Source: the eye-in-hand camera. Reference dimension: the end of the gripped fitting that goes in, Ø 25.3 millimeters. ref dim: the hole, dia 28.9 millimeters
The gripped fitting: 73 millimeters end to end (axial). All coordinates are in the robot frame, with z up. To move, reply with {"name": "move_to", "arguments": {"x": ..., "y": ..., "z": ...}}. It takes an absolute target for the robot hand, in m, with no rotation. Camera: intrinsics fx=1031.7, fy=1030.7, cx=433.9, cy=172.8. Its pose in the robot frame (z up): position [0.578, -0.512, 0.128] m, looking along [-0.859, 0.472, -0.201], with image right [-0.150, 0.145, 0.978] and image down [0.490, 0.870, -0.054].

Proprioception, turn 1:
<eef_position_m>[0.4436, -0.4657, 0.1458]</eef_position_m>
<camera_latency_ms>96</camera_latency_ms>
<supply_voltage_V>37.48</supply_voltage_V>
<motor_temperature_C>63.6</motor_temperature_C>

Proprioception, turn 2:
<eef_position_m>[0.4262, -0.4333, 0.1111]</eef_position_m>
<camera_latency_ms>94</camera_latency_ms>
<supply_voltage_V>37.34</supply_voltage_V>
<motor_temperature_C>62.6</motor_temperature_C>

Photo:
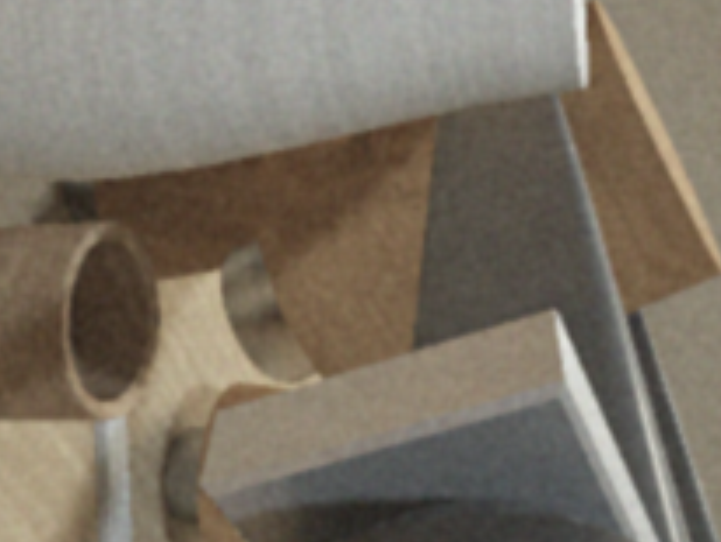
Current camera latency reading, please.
94 ms
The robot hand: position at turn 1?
[0.4436, -0.4657, 0.1458]
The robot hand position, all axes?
[0.4262, -0.4333, 0.1111]
